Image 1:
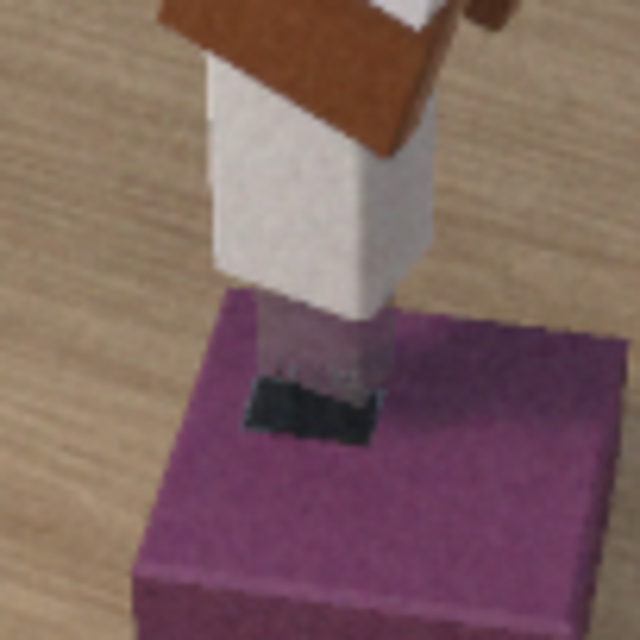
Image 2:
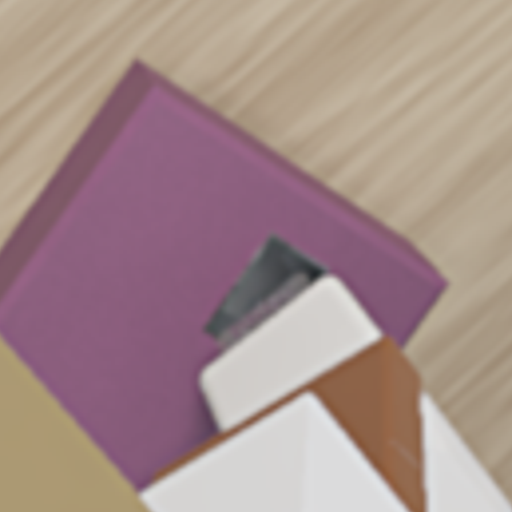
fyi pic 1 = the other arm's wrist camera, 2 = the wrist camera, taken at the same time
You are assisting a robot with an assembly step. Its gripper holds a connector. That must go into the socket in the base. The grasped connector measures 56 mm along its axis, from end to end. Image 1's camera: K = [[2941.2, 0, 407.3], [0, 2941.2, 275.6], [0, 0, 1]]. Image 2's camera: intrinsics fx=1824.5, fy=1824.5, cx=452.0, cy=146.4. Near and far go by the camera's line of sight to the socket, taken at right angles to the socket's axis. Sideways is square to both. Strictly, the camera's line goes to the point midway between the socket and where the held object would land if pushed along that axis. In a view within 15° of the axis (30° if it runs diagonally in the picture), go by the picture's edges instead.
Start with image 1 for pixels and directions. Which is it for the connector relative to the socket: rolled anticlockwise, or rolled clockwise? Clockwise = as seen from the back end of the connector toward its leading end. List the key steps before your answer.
Across its leading end, its midline runs from [274, 349] to [378, 389]
Matched to the socket, that would run from [268, 361] to [384, 377]
So it's rolled about 18° clockwise
=> Clockwise
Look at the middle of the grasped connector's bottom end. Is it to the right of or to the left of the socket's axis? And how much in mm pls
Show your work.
Leading end at [326, 369], socket at [312, 410]
Gap along the axis ≈ 4.8 mm
Pushed straight in, it lands at [326, 404]
Its miss has a component of 14.2 px to the right
Scale that way ≈ 10.14 px/mm
Offset = 14.2 / 10.14 = 1.4 mm
=> 1.4 mm right
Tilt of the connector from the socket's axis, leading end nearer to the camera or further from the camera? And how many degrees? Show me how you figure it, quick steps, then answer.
If it were straight, the connector would be seen about 46° from end-on
It's seen about 46° from end-on
Its back end leans 46 - 46 = 0°
=> 0°
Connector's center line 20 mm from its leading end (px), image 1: [324, 215]
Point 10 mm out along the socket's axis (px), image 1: [311, 336]
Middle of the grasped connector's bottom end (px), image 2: [276, 327]
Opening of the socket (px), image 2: [266, 299]
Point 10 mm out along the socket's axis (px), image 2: [284, 329]
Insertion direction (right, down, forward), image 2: [-0.28, -0.23, 0.93]
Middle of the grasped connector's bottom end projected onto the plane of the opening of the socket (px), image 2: [268, 313]
